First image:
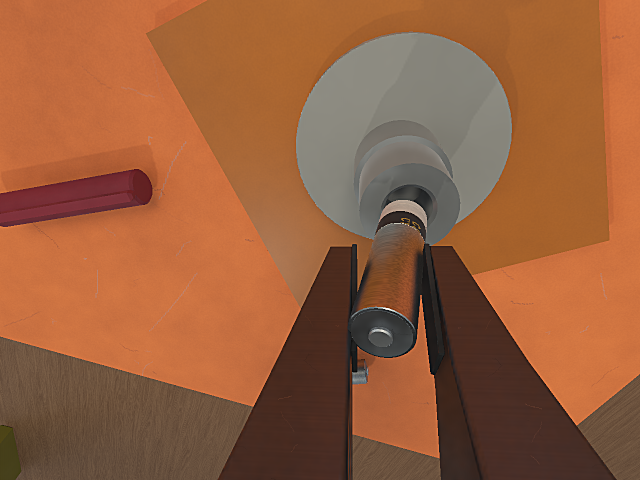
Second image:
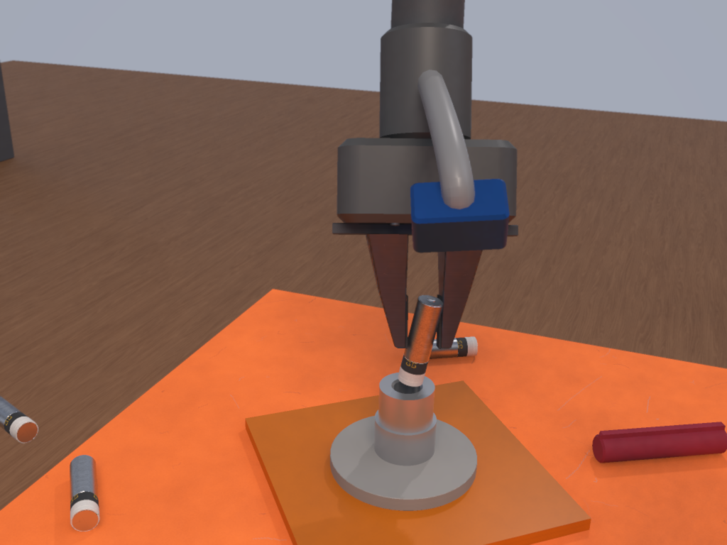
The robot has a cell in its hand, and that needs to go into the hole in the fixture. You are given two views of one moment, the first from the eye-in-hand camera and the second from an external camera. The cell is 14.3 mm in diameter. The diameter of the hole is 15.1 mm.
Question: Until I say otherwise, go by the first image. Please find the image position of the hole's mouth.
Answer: (408, 210)
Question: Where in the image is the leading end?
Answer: (403, 219)
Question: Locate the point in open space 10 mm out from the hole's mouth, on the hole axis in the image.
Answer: (412, 226)
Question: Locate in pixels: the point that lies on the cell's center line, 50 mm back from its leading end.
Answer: (381, 334)
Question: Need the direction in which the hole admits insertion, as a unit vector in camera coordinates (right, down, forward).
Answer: [0.09, -0.52, 0.85]
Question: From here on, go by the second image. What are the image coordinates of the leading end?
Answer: (410, 380)
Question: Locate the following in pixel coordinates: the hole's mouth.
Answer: (407, 385)
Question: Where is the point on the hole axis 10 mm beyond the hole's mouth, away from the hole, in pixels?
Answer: (407, 370)
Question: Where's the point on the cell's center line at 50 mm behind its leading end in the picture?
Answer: (431, 300)
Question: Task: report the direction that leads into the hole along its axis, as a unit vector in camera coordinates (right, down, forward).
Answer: [-0.02, 0.92, 0.38]
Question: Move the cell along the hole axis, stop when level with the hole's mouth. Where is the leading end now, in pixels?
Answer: (409, 383)
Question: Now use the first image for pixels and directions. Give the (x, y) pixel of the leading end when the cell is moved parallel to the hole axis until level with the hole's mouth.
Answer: (402, 216)
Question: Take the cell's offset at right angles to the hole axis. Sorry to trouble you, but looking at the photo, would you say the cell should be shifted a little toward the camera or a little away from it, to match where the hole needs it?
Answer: toward
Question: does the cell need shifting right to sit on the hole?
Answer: yes
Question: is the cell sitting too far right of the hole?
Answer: no
